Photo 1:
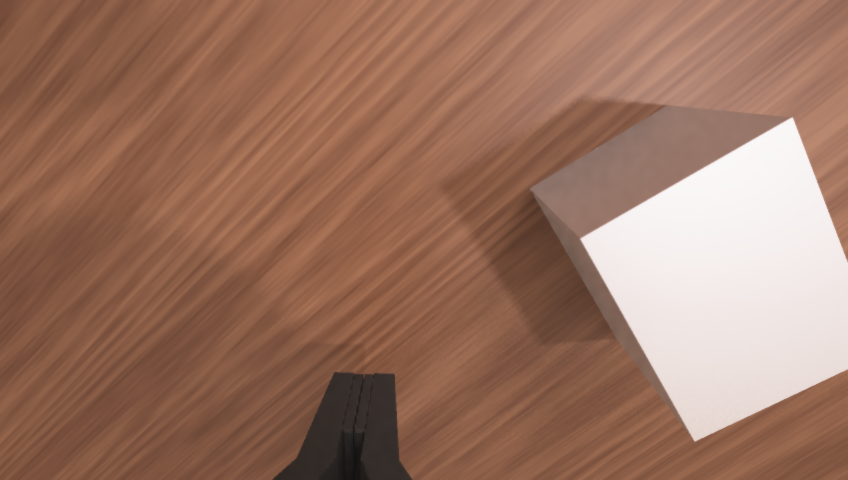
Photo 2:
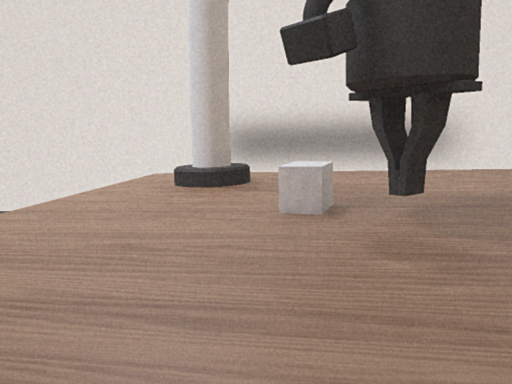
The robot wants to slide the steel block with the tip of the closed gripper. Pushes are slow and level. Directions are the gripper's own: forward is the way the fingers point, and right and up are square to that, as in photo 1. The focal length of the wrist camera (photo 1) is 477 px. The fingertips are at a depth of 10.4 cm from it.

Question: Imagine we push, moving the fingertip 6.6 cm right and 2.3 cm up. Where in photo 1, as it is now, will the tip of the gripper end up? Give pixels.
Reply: (685, 330)

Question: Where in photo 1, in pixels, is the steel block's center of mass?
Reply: (680, 258)

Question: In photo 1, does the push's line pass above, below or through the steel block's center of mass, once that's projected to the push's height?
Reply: Below it

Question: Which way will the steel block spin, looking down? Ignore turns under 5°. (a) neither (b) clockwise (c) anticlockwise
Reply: c
